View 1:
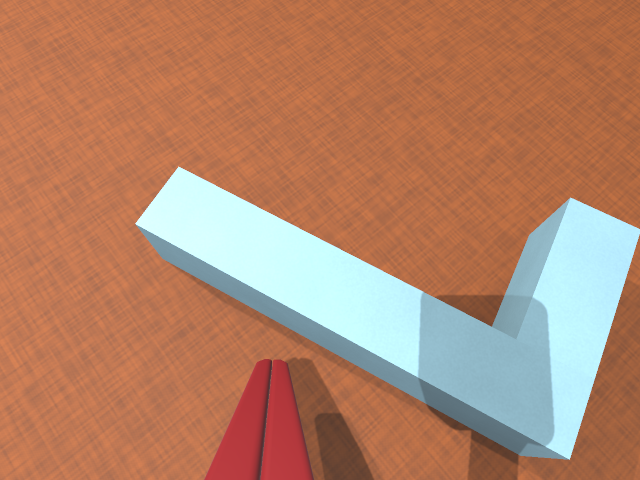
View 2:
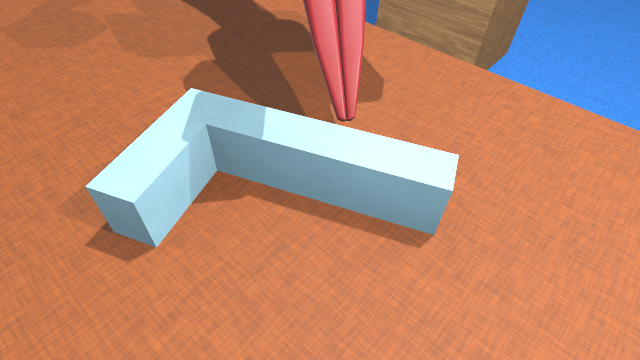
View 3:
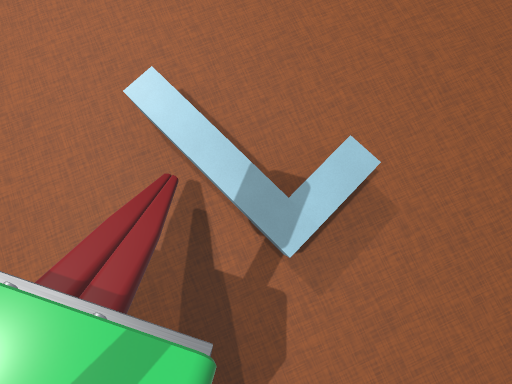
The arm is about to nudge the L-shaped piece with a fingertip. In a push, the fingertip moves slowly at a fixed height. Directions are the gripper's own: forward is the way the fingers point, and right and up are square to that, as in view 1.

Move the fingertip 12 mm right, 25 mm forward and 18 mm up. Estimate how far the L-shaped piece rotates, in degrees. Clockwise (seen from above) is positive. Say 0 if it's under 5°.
13

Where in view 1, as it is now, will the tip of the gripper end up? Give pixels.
(313, 268)
